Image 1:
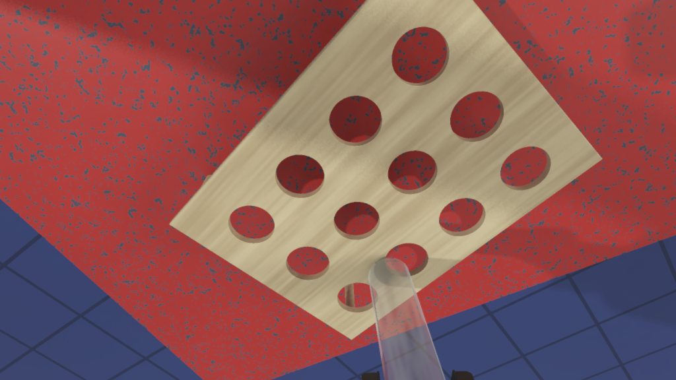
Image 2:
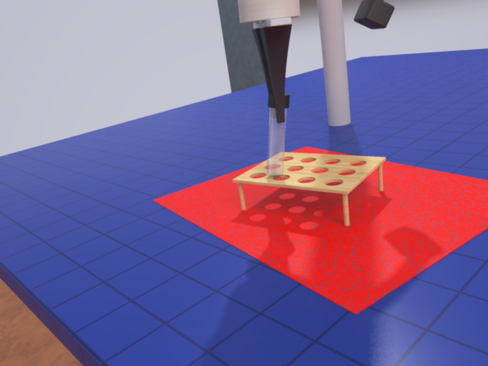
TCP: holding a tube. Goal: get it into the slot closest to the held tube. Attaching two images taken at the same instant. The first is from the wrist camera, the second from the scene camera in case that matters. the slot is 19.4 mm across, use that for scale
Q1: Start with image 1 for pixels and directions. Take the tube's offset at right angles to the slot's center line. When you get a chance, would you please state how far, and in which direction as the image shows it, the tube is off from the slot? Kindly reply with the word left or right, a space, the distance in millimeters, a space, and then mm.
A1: left 9 mm
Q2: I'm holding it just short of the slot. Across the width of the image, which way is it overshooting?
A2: To the left.
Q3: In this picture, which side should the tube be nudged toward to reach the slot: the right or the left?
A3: It should be nudged toward the right.
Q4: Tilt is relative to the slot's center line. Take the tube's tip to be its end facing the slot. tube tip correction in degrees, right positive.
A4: 2
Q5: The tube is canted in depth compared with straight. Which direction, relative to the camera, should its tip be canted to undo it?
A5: Toward the camera
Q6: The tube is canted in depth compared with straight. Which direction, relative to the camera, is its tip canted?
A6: Away from the camera
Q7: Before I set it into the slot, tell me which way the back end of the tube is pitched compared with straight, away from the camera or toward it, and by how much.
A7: Toward the camera by 10°
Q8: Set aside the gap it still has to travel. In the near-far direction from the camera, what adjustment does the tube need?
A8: Move it nearer the camera.
